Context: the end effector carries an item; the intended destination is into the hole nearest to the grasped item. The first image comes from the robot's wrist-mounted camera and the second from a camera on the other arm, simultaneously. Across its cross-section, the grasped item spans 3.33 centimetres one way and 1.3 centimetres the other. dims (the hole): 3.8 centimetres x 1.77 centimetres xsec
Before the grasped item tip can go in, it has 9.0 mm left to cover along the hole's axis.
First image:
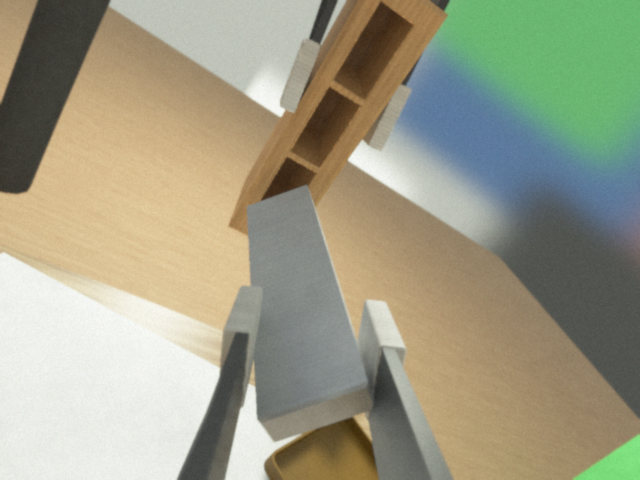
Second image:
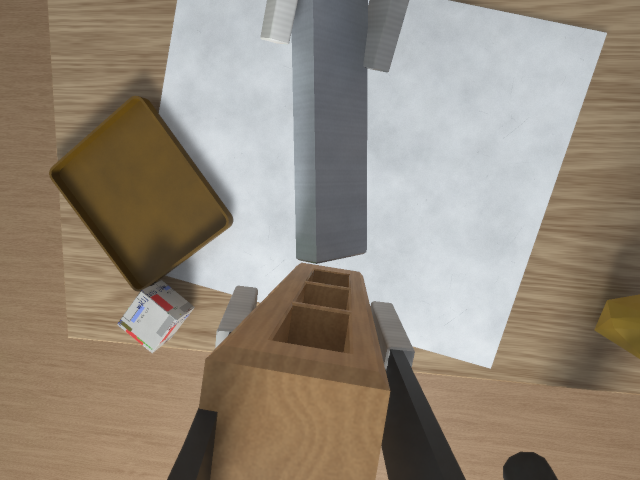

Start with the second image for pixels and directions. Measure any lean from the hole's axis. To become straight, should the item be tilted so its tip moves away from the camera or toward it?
It should be tilted so its tip moves toward the camera.
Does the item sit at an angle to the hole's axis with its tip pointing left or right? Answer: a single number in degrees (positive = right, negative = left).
9
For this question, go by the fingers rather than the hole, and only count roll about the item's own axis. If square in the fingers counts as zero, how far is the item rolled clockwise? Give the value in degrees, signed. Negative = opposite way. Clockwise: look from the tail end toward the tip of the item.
-25
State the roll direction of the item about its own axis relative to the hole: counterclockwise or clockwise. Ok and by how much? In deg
41° clockwise
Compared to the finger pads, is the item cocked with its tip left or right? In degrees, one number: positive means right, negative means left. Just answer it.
10
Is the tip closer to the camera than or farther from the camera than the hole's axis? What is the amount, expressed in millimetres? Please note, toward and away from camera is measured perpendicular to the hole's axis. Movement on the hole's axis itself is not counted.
2.5 mm farther
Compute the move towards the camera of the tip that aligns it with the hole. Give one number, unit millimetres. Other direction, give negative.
2.5
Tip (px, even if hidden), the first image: [280, 204]
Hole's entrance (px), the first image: [284, 193]
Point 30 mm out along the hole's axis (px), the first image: [278, 221]
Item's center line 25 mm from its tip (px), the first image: [285, 229]
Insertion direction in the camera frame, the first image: [0.02, -0.55, 0.83]
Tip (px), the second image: [332, 257]
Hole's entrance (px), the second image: [330, 277]
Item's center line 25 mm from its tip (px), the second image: [332, 202]
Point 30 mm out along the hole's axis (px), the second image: [340, 212]
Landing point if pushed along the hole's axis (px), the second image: [329, 276]
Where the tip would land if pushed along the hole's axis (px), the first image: [282, 196]
